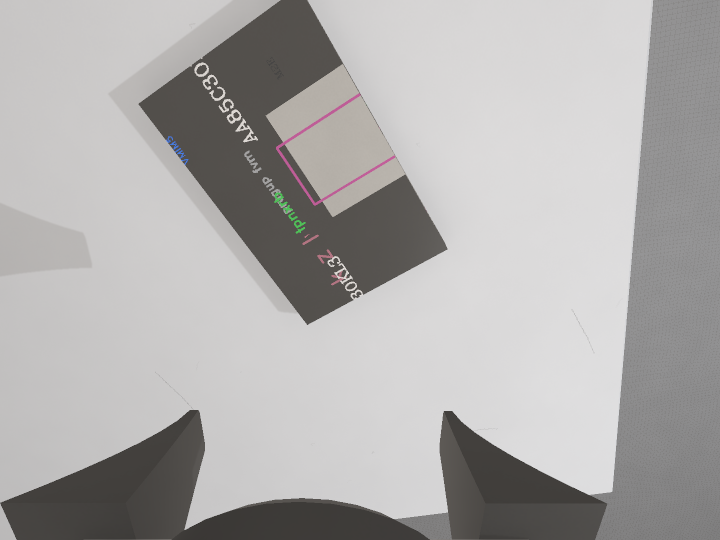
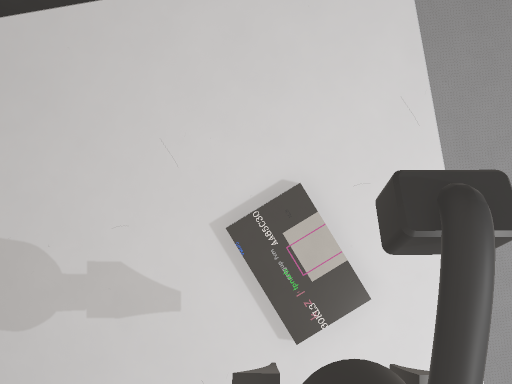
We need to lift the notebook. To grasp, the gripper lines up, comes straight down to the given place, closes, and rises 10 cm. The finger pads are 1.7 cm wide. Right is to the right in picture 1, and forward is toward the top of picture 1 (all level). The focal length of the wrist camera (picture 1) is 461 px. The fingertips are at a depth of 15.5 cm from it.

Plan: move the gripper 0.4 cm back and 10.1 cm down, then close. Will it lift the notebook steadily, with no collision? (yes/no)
no

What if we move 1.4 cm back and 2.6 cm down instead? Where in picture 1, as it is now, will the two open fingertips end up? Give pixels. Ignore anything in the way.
[226, 407] and [427, 408]

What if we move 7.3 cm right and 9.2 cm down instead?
[397, 297] and [551, 299]

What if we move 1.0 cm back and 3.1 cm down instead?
[228, 390] and [425, 391]

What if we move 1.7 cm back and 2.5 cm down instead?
[227, 416] and [427, 417]

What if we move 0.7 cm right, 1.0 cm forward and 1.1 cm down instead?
[227, 384] and [457, 385]

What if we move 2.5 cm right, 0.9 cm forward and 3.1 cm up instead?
[256, 487] and [555, 488]

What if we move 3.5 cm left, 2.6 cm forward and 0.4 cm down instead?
[82, 357] and [334, 359]
